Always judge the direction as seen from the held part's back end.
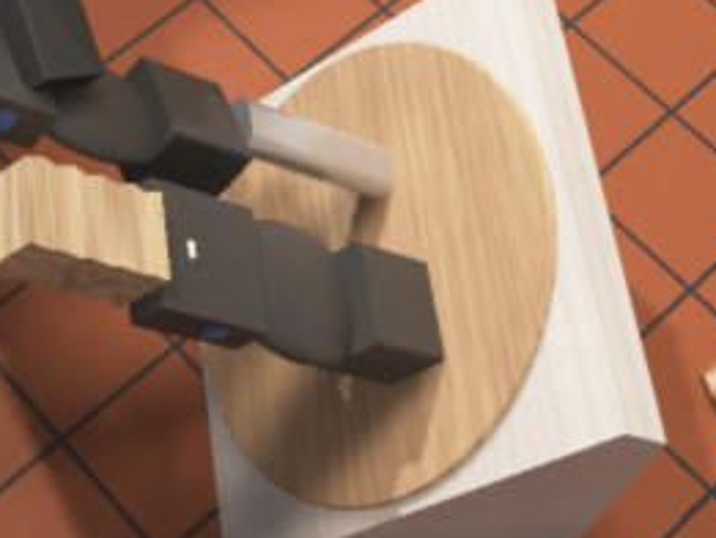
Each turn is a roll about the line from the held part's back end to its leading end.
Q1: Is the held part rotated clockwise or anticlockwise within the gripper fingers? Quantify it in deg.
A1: anticlockwise, 19 deg
